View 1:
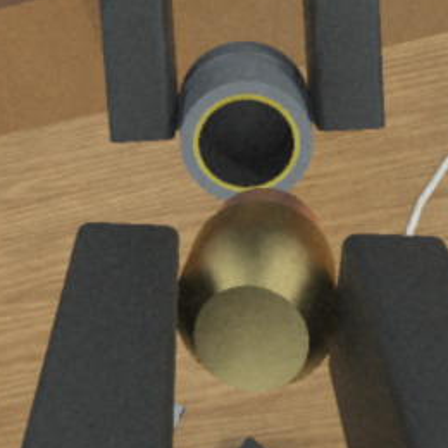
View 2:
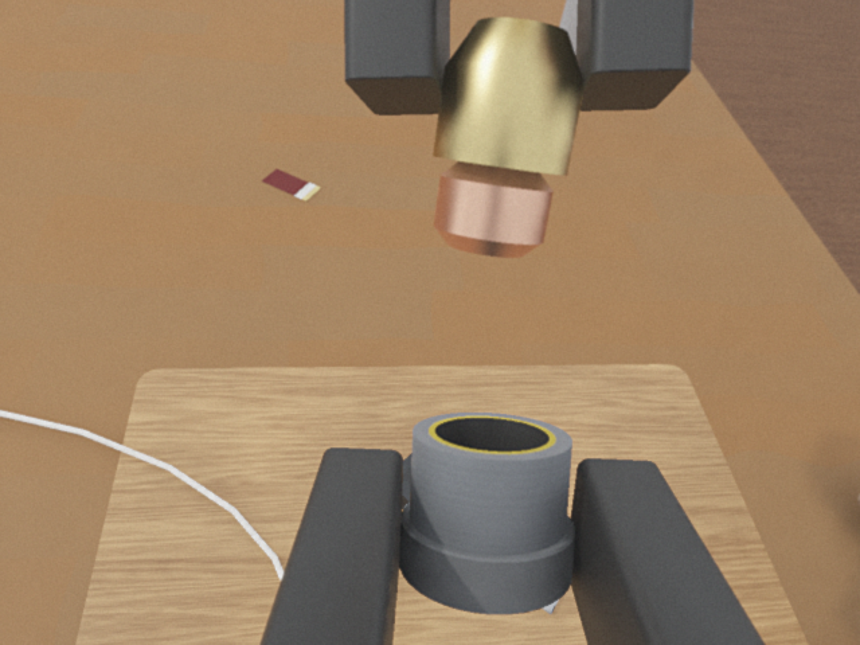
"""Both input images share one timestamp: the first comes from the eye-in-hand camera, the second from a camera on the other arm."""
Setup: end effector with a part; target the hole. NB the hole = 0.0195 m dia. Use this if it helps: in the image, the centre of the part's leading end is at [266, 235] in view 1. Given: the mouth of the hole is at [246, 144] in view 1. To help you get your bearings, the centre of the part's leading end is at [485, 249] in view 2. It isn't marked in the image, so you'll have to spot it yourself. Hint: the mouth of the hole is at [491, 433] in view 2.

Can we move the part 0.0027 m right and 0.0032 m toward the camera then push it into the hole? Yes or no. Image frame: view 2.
No. Swing the part's back end 7° left and 8° away from the camera, pivoting on its tip. Then make that move, and slide it straight in.
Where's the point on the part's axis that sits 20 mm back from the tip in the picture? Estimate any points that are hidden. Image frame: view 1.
[258, 287]
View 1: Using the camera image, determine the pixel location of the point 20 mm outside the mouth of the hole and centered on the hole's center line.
[249, 188]
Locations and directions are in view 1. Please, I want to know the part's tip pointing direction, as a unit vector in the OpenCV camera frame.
[0.18, -0.17, 0.97]
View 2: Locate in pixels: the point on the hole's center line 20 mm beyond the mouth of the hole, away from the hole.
[497, 317]
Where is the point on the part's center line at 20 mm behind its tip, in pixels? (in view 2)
[505, 127]
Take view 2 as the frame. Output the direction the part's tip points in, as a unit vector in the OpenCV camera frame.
[-0.14, 0.95, 0.26]
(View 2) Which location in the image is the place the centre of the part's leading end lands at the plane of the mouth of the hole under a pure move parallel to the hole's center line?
[476, 426]
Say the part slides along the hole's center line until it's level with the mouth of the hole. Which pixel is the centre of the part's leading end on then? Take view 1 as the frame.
[258, 159]
